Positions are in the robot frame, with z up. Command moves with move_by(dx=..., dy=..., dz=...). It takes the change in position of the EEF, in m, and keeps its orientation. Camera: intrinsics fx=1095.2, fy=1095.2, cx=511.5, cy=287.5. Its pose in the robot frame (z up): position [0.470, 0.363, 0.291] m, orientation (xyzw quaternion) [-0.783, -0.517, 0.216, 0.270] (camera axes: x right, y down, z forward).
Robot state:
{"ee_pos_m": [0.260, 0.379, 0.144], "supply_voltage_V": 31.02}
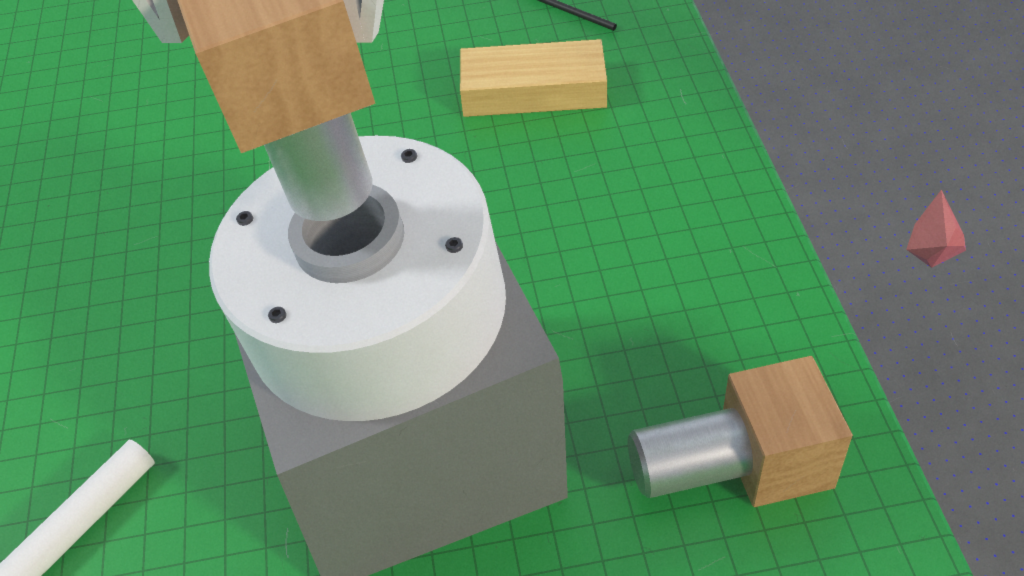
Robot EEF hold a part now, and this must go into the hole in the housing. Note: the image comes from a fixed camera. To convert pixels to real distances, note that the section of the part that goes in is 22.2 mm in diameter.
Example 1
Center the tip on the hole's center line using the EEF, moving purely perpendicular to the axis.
move_by(dx=0.000, dy=0.000, dz=0.000)
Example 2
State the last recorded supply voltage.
31.02 V
